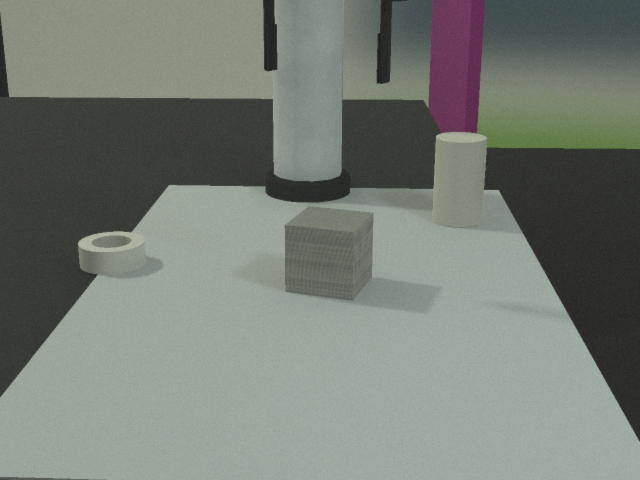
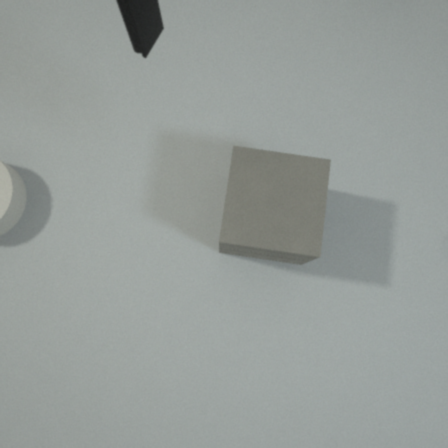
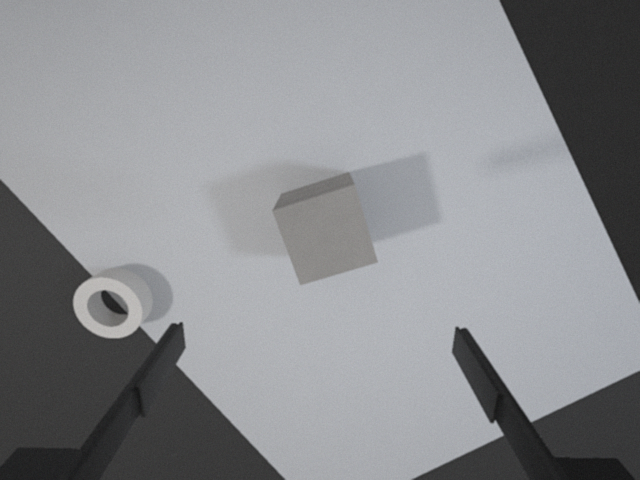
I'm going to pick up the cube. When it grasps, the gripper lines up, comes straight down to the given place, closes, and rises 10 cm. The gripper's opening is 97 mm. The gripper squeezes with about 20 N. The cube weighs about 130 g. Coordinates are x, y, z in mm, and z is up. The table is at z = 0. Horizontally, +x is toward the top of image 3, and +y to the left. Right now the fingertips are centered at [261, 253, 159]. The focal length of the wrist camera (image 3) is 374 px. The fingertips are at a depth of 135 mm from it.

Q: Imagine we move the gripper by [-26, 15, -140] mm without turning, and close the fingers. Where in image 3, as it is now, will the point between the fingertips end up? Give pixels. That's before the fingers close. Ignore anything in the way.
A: [300, 261]

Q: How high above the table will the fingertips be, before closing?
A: 19 mm

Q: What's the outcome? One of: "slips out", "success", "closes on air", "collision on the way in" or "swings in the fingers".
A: slips out

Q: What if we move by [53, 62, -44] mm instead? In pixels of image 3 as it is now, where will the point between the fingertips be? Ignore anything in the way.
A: [175, 170]

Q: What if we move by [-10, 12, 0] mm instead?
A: [286, 360]

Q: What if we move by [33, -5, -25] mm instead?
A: [332, 230]

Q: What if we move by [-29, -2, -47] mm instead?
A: [324, 335]

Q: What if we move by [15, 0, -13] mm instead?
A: [319, 283]

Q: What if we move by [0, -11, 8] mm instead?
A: [349, 350]

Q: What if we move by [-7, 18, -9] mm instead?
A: [272, 338]

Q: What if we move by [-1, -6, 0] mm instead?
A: [335, 339]
